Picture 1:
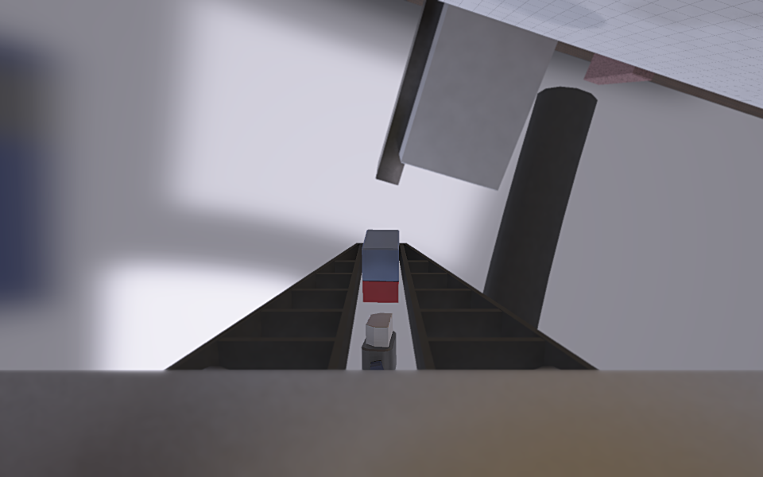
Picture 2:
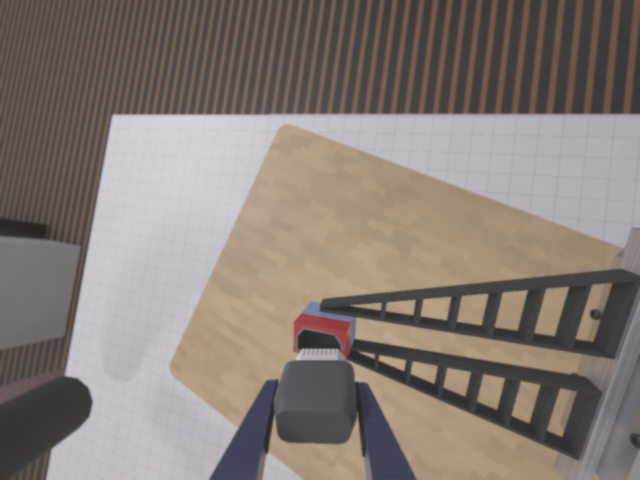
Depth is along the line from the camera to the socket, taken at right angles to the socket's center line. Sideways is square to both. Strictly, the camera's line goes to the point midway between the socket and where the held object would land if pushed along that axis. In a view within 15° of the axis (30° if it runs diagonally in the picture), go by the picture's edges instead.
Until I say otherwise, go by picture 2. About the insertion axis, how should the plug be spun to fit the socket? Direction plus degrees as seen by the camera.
CW 4°

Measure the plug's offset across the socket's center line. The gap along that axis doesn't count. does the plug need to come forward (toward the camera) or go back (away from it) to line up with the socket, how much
back, 3 mm

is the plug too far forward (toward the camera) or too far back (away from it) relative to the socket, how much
too far forward, 3 mm

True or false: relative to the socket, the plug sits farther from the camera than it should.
False

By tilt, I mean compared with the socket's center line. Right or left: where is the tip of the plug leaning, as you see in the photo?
left

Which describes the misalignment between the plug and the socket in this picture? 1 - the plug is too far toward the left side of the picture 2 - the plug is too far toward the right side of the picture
2

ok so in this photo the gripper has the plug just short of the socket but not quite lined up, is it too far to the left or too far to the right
too far to the right

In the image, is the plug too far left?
No
